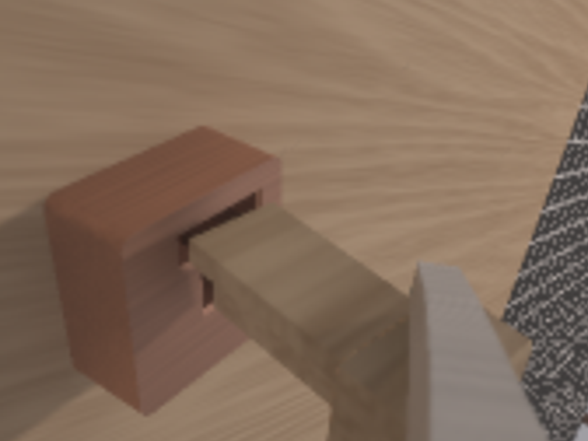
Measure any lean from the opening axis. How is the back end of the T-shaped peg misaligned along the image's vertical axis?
Tilted down
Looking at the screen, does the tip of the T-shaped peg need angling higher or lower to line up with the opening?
Lower
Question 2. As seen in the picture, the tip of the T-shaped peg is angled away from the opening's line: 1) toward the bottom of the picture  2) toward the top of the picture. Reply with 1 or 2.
2
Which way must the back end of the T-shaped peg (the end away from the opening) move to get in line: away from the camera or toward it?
Away from the camera
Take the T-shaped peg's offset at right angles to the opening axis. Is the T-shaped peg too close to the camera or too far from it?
Too close
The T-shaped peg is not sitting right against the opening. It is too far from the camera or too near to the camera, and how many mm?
Too near to the camera, by 5.6 mm.
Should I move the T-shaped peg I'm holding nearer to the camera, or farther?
I should move it farther.
